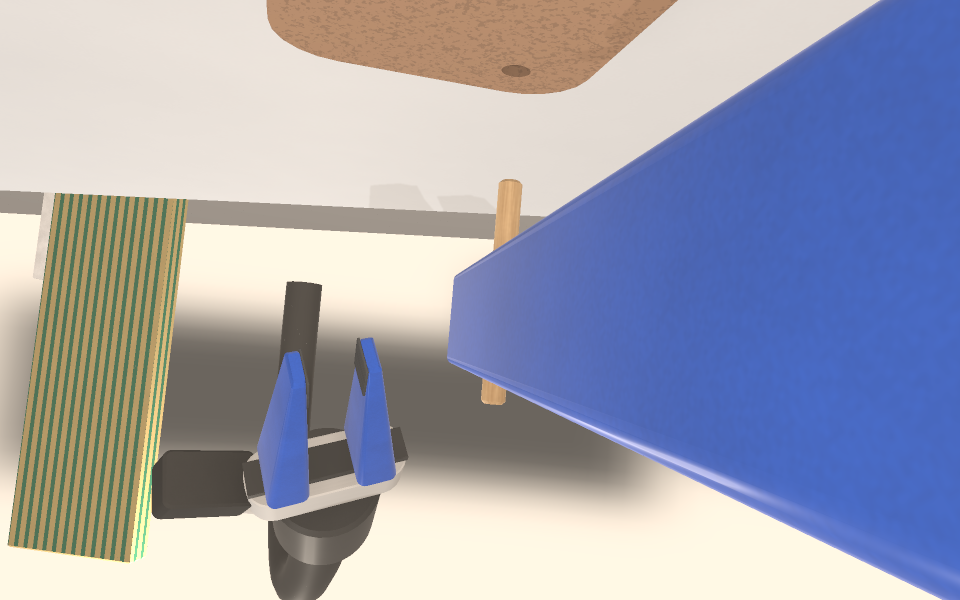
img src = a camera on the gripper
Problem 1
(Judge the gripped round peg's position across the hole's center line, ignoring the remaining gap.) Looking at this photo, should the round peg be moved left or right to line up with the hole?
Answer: It should be moved left.
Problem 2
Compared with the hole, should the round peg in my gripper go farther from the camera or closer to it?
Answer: It should go farther from the camera.
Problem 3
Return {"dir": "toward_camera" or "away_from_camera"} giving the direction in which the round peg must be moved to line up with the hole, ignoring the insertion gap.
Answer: {"dir": "away_from_camera"}
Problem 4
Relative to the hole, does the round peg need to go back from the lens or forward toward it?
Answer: Back from the lens, 2 mm.
